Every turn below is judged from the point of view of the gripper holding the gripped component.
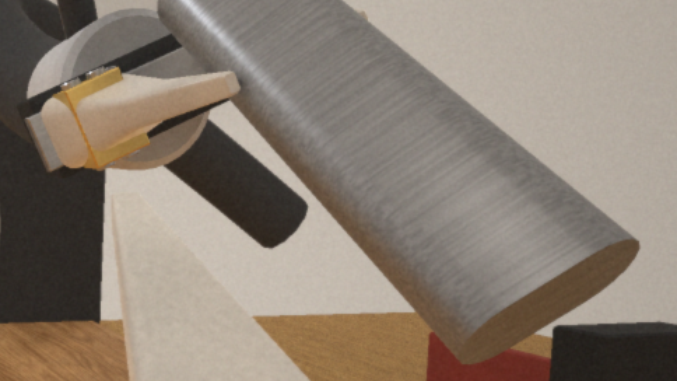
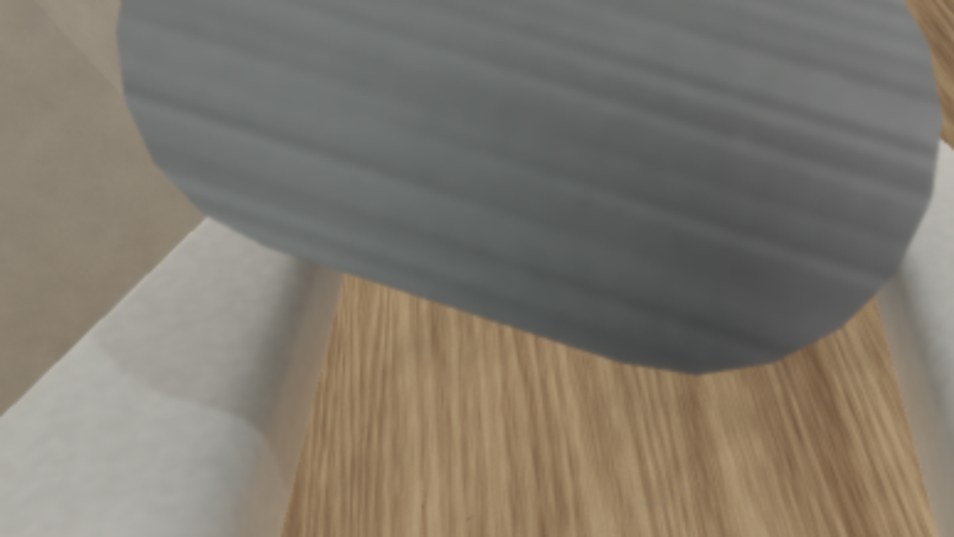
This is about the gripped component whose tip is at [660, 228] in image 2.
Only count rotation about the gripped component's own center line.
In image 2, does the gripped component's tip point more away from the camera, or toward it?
away
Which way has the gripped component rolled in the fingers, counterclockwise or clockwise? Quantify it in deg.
clockwise, 19.6°
